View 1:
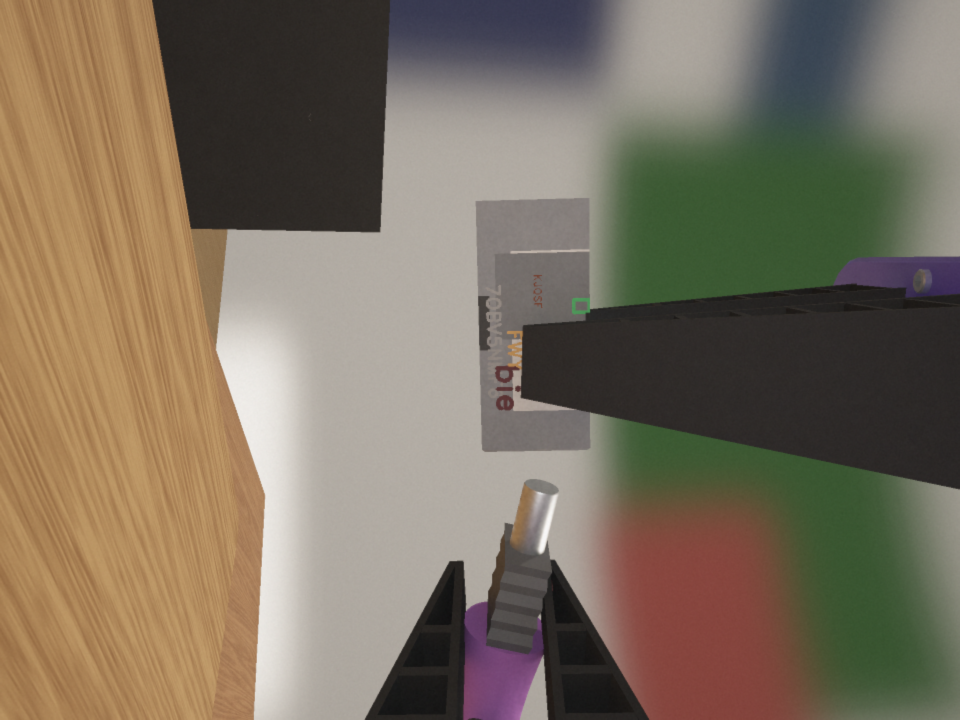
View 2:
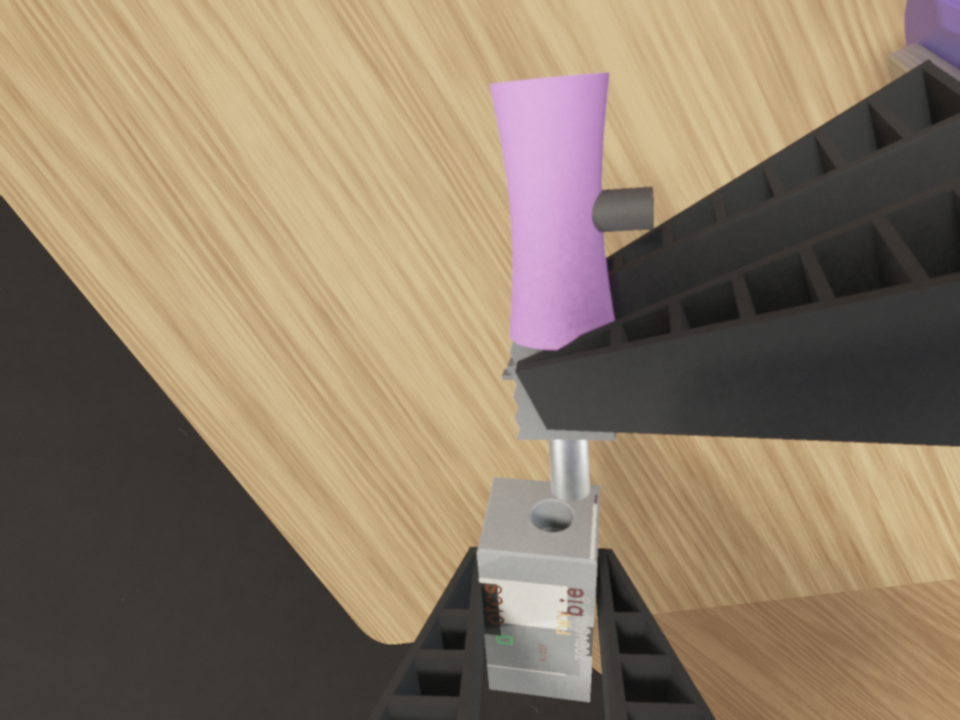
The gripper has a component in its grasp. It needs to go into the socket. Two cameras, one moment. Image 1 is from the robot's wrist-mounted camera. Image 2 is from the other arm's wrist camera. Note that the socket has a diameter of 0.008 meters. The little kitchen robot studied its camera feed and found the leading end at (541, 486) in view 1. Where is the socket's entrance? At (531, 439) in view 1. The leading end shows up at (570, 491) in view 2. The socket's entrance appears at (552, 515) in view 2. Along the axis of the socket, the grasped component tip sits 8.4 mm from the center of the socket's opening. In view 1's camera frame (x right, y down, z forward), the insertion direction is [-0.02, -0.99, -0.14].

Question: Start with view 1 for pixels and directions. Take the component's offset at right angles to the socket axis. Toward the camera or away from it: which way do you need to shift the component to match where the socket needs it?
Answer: Away
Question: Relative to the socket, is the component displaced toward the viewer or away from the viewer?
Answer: Toward the viewer
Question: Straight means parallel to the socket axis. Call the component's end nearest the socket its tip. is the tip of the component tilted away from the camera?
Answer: no
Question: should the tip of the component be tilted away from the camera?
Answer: yes
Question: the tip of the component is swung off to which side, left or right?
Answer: right
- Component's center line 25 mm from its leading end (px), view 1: (513, 600)
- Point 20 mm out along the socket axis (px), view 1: (533, 536)
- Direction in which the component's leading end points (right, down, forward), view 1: [0.21, -0.95, -0.21]
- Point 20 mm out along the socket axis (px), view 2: (551, 436)
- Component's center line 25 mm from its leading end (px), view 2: (564, 364)
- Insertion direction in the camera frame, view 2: [0.06, 0.82, 0.57]
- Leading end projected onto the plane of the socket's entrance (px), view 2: (570, 523)
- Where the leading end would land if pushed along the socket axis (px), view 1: (541, 444)
